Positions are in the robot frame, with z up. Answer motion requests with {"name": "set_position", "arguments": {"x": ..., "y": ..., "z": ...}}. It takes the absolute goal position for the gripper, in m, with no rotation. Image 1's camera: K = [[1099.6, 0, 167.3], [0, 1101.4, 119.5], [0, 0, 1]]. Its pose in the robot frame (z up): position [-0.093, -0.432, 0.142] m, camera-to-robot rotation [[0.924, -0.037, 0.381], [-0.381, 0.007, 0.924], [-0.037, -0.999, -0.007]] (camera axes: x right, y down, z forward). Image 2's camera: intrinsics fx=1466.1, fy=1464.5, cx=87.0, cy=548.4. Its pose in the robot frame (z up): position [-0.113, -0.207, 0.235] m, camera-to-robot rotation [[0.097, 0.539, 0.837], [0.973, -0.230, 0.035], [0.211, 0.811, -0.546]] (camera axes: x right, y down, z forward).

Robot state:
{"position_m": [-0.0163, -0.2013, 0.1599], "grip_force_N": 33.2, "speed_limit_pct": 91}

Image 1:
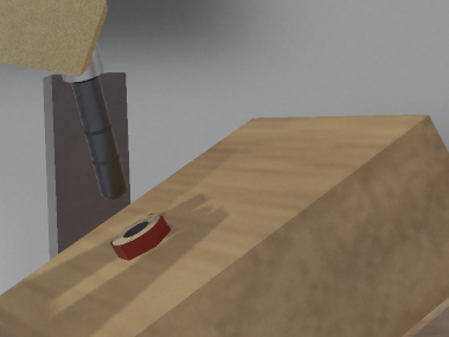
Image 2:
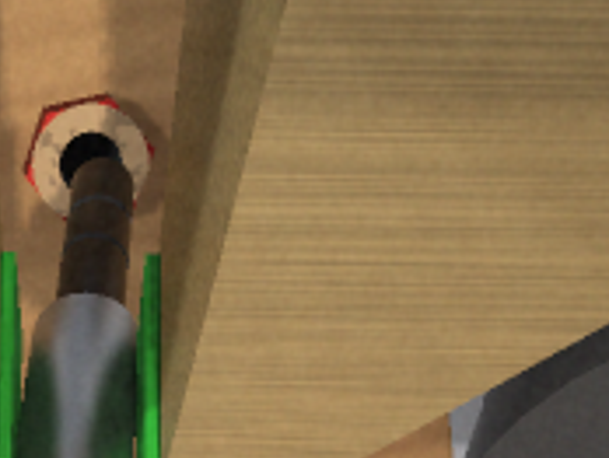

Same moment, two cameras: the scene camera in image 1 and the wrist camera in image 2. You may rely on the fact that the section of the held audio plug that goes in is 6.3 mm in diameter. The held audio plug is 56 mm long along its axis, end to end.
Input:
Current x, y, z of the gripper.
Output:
[-0.0163, -0.2013, 0.1599]
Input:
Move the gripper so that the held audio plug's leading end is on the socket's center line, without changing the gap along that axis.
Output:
{"name": "set_position", "arguments": {"x": -0.0163, "y": -0.2013, "z": 0.1599}}
